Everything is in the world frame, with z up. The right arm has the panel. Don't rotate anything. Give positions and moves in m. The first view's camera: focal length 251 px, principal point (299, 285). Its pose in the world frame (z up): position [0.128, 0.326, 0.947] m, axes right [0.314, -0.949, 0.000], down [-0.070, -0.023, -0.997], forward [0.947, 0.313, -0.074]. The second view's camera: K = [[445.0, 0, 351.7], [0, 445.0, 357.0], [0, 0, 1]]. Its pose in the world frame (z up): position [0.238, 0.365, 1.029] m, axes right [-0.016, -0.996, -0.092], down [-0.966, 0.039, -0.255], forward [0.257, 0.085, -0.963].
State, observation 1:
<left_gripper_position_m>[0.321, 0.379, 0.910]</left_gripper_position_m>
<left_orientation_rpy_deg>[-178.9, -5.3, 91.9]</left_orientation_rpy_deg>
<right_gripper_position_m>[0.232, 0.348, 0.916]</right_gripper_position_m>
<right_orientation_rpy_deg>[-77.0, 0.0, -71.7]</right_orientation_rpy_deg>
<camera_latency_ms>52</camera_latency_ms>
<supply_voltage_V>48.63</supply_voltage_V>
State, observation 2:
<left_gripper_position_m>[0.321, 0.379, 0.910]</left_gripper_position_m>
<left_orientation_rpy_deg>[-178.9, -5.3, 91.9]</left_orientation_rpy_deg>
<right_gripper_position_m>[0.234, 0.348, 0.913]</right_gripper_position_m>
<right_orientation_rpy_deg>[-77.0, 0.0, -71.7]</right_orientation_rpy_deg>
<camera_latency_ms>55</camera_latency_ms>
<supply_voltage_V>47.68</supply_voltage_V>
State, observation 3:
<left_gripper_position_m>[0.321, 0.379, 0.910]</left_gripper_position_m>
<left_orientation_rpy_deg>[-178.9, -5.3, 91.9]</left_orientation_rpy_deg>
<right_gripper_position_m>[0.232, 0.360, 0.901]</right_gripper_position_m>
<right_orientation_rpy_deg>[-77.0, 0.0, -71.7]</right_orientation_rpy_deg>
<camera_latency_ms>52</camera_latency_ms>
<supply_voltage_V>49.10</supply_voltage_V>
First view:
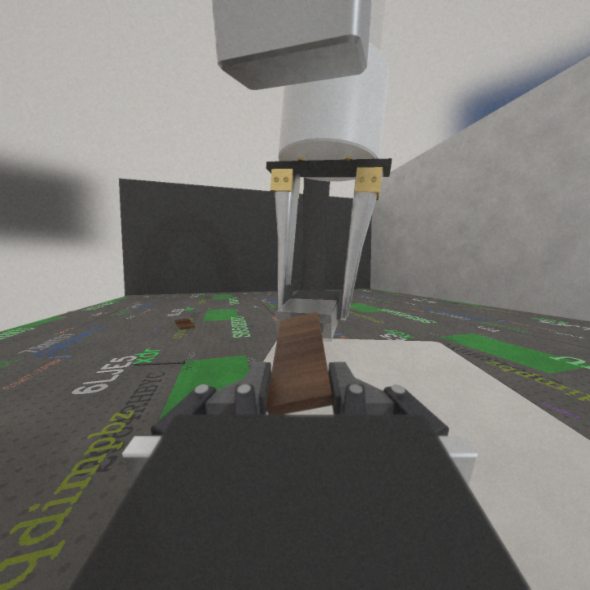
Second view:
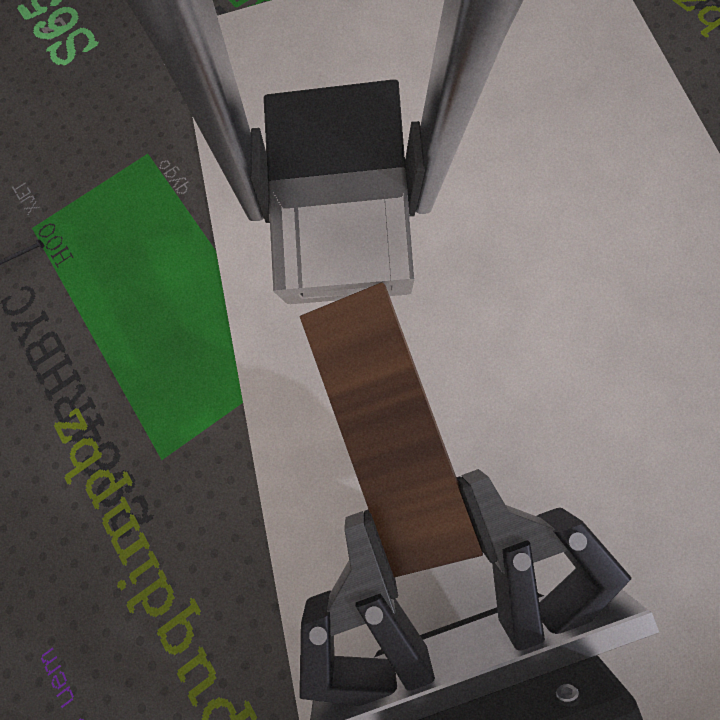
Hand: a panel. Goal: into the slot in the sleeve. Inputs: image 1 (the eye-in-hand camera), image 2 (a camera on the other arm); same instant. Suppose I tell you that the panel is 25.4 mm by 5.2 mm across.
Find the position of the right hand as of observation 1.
[0.232, 0.348, 0.916]
